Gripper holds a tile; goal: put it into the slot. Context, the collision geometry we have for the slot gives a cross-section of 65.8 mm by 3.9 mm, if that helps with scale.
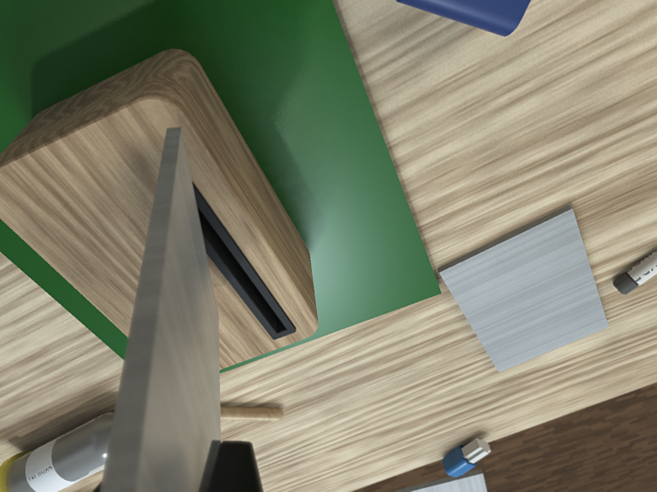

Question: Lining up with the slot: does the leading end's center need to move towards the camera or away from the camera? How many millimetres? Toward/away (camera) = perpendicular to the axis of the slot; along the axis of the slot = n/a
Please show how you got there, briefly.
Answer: Leading end at (196, 234), slot at (237, 272)
Gap along the axis ≈ 7.4 mm
Pushed straight in, it lands at (199, 219)
Its miss has a component of 47.9 px towards the camera
Scale that way ≈ 2.49 px/mm
Offset = 47.9 / 2.49 = 19.2 mm
=> away, 19.2 mm
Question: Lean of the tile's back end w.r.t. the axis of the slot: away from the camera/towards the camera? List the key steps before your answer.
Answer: Leading end at (196, 234)
50 mm back along its center line: (190, 370)
If it were straight, that would be at (170, 377)
The difference has a component of 6.9 px towards the camera
At about 3.02 px/mm, that's 6.9 / 3.02 = 2.3 mm
Its back end leans asin(2.3 / 50) = 3° that way, so its leading end points away from the camera
=> towards
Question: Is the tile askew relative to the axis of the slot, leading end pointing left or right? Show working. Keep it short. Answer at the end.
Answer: Leading end at (196, 234)
50 mm back along its center line: (190, 370)
If it were straight, that would be at (170, 377)
The difference has a component of 19.3 px right
At about 5.0 px/mm, that's 19.3 / 5.0 = 3.9 mm
Its back end leans asin(3.9 / 50) = 4° that way, so its leading end points left
=> left
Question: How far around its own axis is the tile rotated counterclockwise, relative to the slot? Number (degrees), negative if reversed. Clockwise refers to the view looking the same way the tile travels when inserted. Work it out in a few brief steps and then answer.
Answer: Across its leading end, its midline runs from (190, 235) to (202, 233)
Matched to the slot, that would run from (191, 236) to (201, 231)
So it's rolled about 22° clockwise
=> -22
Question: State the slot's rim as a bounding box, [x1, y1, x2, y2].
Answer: [175, 193, 286, 333]
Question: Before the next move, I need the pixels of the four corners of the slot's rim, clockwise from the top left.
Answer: (175, 198), (187, 193), (286, 329), (277, 333)
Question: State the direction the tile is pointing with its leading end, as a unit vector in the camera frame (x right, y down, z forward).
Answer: [-0.19, -0.58, 0.79]
